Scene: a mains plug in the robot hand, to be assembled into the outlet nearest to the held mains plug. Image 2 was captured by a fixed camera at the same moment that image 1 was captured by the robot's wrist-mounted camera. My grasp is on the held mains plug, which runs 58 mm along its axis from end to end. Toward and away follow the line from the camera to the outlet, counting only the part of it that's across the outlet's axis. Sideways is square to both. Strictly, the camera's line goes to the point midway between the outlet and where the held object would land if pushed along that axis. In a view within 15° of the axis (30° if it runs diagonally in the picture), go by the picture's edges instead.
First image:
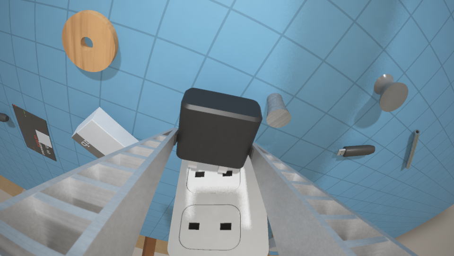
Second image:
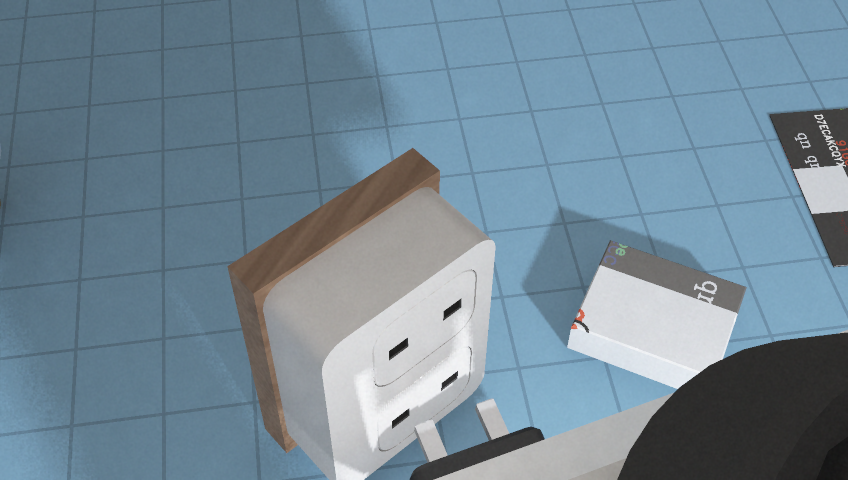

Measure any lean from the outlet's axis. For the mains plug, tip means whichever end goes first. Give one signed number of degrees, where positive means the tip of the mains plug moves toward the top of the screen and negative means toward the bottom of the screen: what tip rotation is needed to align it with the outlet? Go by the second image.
-21
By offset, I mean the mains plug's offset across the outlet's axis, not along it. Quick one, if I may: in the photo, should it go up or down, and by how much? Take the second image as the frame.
Down, 3.3 mm
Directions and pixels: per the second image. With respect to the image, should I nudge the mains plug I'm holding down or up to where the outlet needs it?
down
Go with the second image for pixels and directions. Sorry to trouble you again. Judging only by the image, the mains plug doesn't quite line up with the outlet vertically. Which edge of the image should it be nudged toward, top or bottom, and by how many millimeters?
Bottom, 3.3 mm
